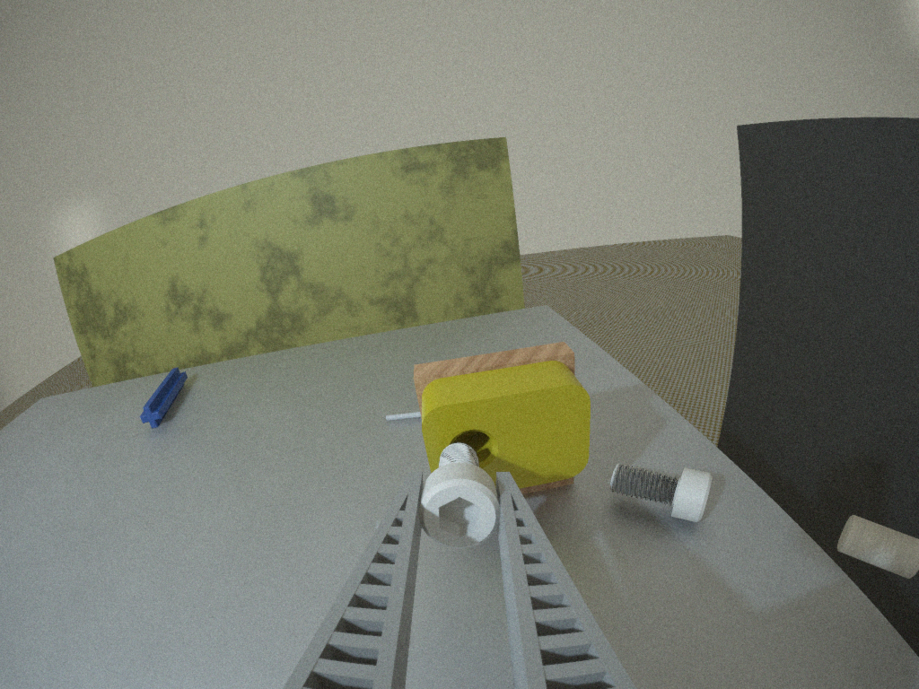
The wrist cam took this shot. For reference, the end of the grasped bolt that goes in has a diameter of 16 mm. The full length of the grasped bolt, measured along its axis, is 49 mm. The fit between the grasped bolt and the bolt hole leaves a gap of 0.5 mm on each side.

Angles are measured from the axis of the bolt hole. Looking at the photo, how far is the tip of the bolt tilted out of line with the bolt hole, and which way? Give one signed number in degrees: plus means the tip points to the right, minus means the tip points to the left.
2°
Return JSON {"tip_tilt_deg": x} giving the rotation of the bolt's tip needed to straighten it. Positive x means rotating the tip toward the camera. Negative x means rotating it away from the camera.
{"tip_tilt_deg": 16}
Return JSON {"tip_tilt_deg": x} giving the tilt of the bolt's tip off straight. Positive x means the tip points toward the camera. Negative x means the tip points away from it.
{"tip_tilt_deg": -16}
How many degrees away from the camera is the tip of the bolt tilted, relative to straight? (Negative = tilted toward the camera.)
16°
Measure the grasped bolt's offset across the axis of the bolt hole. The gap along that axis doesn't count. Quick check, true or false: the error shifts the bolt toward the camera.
False
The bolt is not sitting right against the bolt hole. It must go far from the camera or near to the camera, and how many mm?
Near to the camera, by 2.0 mm.
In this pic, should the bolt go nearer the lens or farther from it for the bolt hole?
Nearer
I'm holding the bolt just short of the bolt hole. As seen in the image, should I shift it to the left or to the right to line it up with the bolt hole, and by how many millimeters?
To the right, 6.5 mm
